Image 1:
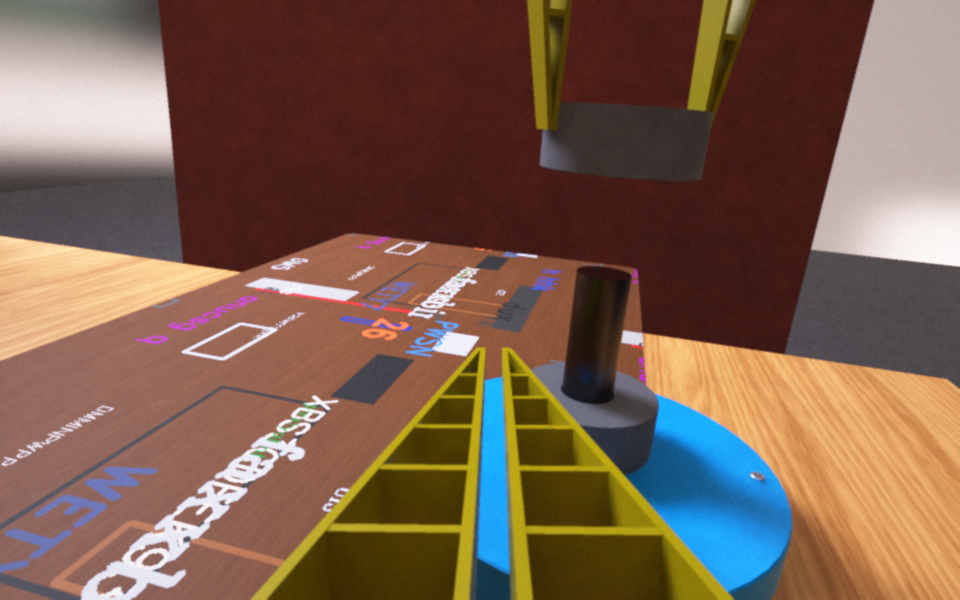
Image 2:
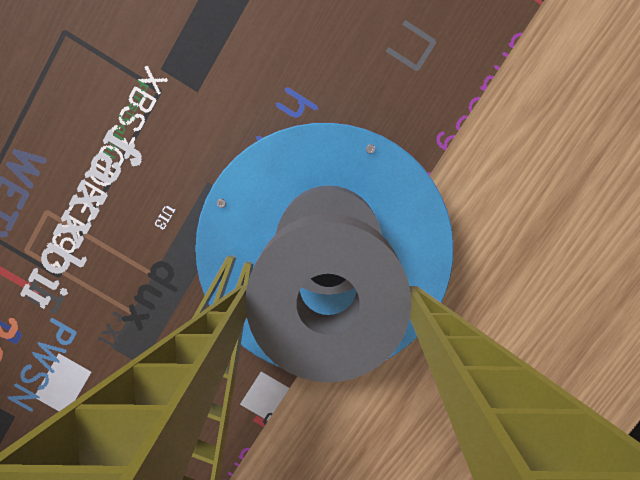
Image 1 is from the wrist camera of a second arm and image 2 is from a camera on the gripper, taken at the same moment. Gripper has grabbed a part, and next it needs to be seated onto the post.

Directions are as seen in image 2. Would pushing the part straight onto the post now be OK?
Yes. It's lined up and straight, so guide it straight on.
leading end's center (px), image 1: (618, 171)
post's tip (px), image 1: (604, 272)
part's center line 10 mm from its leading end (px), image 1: (622, 138)
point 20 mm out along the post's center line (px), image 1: (612, 212)
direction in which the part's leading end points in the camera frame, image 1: [-0.06, 0.95, 0.31]
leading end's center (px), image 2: (328, 287)
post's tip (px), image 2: (328, 264)
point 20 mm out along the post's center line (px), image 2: (328, 277)
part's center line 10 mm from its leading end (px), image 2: (328, 296)
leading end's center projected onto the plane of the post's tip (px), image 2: (328, 264)
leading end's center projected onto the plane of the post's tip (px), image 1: (603, 272)
